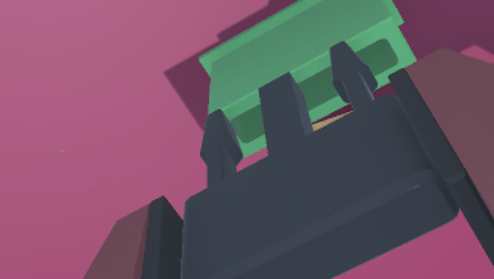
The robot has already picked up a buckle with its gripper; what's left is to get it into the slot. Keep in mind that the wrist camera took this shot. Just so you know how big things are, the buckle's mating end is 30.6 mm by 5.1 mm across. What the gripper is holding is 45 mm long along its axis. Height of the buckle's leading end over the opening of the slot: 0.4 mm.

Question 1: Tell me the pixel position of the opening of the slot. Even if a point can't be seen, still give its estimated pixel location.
(312, 92)
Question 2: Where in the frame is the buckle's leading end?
(280, 90)
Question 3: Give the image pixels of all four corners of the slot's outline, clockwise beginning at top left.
(227, 121), (385, 36), (400, 62), (243, 145)
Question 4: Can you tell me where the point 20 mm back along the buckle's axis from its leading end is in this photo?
(293, 150)
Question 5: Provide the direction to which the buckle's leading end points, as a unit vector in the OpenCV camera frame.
[0.00, -0.38, 0.93]
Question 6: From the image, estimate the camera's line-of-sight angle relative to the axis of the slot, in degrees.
25
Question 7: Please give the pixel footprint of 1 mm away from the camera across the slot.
5.2
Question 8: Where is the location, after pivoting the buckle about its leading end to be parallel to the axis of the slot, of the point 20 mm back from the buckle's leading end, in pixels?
(288, 146)
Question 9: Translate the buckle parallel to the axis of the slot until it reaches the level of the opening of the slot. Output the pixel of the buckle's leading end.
(280, 88)
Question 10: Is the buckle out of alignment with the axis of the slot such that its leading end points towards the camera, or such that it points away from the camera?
Towards
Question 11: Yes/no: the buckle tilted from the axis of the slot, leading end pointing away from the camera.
No
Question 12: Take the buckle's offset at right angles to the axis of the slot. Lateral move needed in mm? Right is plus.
5 mm
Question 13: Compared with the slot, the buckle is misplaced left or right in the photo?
Left
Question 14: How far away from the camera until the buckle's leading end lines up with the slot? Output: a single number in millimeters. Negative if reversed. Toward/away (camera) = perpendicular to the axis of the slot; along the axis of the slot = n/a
2
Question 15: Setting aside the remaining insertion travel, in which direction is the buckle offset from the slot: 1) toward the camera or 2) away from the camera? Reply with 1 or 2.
1
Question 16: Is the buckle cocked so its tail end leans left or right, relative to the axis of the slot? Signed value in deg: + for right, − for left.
1
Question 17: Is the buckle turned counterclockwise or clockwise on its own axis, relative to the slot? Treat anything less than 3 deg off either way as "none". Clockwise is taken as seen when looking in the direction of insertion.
none
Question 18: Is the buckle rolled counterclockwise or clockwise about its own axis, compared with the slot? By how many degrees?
0 deg
